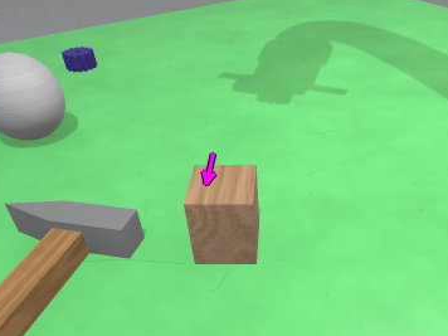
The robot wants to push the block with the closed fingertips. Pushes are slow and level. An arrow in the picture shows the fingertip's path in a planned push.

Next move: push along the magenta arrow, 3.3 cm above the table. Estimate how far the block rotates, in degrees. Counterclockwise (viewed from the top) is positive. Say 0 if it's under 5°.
6

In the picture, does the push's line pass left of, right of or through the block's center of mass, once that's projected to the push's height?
Left of it

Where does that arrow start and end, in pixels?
From [213, 154] to [206, 183]
